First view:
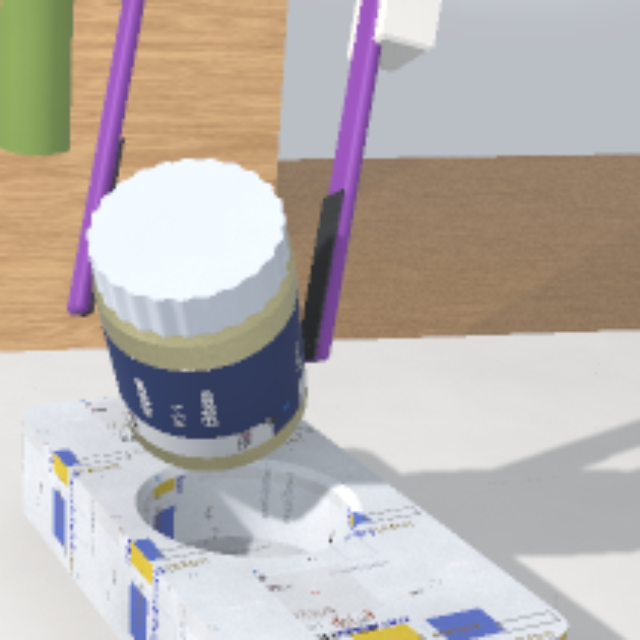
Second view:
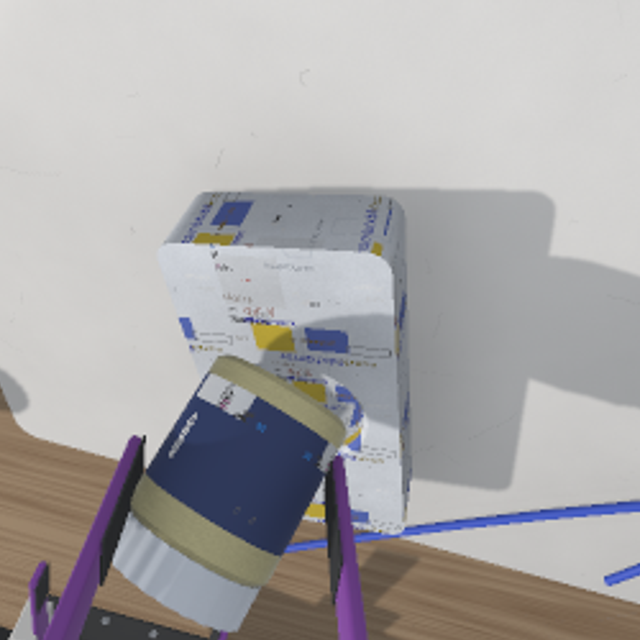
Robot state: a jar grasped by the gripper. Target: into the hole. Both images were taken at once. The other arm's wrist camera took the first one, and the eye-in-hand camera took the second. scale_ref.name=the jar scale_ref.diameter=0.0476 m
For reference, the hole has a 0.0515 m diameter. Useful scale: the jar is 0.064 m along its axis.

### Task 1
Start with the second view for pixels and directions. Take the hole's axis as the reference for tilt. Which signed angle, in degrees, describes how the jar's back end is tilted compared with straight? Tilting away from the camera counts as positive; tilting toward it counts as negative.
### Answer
+29°
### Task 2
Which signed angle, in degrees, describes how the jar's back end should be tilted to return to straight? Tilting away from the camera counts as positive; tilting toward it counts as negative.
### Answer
-29°
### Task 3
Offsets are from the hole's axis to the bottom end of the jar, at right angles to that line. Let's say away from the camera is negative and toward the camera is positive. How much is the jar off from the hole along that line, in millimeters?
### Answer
+30.8 mm
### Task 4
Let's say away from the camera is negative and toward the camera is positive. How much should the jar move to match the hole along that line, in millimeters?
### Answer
-30.8 mm
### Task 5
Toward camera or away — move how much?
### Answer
30.8 mm away from the camera.
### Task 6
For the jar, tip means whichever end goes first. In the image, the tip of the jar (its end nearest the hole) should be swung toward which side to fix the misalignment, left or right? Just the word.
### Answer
left
